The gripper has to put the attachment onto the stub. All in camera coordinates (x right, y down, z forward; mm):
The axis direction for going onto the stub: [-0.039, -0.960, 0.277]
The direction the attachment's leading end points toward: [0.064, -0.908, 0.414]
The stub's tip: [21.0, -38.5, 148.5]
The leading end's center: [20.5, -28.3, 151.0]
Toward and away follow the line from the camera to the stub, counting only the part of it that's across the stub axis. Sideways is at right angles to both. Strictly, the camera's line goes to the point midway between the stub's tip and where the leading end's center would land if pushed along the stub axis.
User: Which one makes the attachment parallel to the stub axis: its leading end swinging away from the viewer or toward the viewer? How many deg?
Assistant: 9 deg toward

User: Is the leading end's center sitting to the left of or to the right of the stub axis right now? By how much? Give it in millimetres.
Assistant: 2 mm left

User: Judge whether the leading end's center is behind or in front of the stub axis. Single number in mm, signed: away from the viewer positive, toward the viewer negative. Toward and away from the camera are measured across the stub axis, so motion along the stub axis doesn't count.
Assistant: 5

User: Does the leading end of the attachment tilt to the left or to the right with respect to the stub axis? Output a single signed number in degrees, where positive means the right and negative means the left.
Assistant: 4
